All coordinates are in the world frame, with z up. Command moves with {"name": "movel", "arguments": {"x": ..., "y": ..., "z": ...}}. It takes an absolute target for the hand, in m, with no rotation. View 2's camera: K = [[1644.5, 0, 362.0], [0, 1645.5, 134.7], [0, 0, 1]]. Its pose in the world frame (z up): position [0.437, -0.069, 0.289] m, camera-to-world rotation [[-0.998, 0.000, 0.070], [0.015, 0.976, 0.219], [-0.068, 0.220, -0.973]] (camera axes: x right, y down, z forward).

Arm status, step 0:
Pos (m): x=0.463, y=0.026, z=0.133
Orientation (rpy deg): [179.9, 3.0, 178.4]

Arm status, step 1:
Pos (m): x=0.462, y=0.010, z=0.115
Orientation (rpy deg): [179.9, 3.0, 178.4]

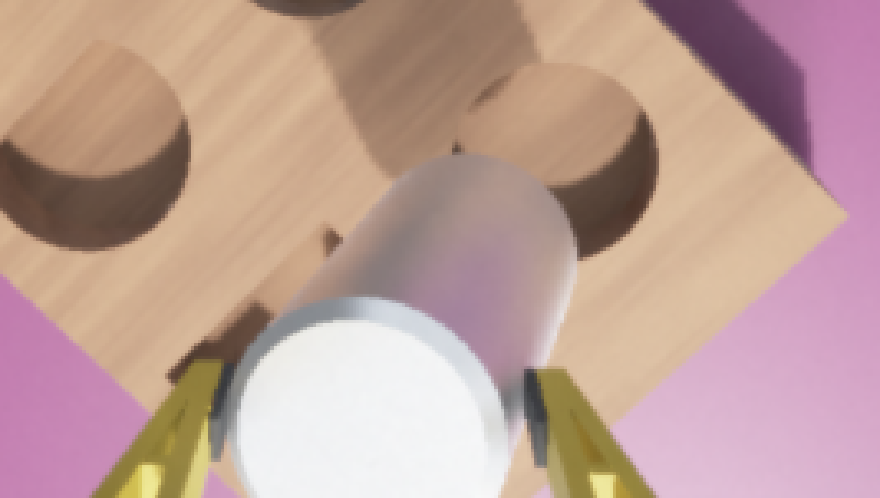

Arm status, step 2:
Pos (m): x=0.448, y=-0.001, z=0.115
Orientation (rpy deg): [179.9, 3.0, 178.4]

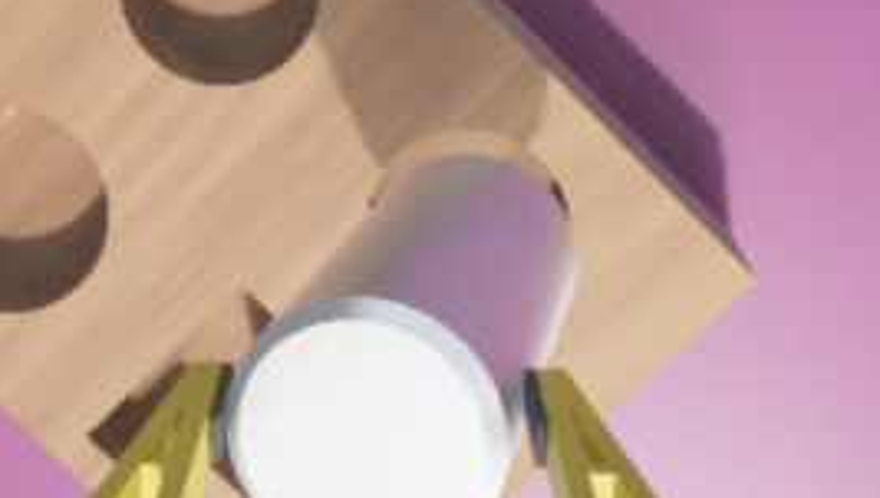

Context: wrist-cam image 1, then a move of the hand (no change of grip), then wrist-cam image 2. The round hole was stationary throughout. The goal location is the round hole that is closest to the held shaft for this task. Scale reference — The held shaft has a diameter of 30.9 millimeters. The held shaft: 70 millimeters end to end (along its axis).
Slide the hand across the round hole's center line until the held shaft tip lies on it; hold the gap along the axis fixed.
{"name": "movel", "arguments": {"x": 0.449, "y": 0.003, "z": 0.115}}
